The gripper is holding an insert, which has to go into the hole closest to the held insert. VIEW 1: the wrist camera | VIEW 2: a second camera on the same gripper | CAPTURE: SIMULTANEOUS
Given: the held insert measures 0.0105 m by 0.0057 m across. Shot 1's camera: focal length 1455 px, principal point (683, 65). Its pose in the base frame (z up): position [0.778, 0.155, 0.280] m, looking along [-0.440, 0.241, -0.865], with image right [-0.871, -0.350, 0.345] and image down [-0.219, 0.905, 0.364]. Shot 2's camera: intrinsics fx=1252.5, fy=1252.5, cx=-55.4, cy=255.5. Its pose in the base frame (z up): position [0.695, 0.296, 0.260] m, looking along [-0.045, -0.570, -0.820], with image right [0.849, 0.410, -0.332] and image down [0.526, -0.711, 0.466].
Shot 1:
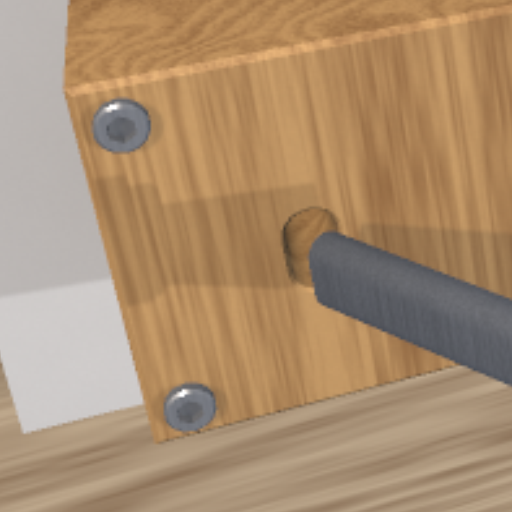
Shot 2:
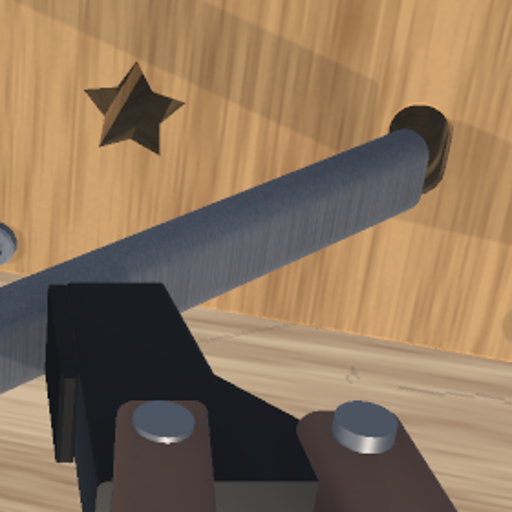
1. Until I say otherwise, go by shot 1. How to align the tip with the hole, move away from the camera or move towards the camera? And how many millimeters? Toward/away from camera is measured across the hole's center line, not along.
Away, 0.2 mm
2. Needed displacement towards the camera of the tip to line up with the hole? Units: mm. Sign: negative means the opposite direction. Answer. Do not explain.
-0.2
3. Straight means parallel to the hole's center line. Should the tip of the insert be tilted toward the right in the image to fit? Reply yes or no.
yes
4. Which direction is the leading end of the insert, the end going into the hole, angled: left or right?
left
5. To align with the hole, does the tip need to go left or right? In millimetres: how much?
Left, 1.1 mm
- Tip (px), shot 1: (329, 268)
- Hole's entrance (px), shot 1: (315, 250)
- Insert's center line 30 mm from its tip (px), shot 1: (501, 338)
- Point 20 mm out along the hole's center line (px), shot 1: (336, 330)
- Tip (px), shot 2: (404, 170)
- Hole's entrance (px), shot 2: (415, 150)
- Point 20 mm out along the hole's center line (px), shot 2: (410, 221)
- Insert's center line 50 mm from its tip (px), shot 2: (101, 298)
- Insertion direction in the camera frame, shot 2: [0.33, -0.47, 0.82]
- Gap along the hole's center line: 5.9 mm
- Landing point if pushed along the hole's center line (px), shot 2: (405, 150)
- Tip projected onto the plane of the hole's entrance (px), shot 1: (323, 247)
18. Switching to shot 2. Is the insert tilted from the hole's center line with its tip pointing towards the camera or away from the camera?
Away
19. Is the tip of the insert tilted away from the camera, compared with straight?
Yes
